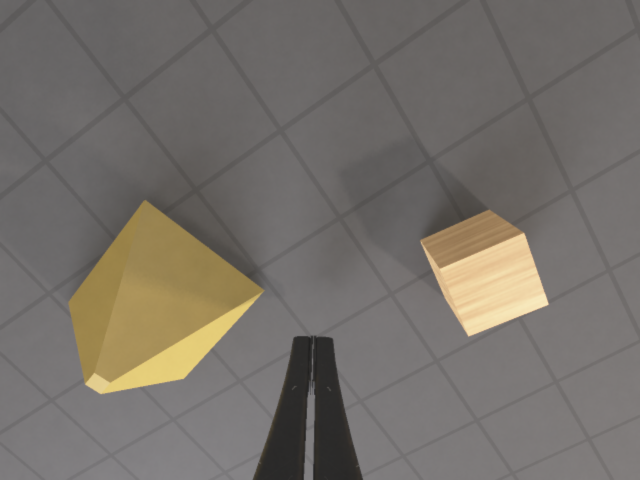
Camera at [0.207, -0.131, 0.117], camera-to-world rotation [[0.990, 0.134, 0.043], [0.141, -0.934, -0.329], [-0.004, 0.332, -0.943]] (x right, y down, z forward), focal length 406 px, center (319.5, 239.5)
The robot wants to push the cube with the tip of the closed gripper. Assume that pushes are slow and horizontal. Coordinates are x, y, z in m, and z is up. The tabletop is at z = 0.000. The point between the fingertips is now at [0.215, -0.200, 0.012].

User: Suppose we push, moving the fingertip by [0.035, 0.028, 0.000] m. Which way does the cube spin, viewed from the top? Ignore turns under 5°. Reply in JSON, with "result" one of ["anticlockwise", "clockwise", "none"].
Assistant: {"result": "clockwise"}
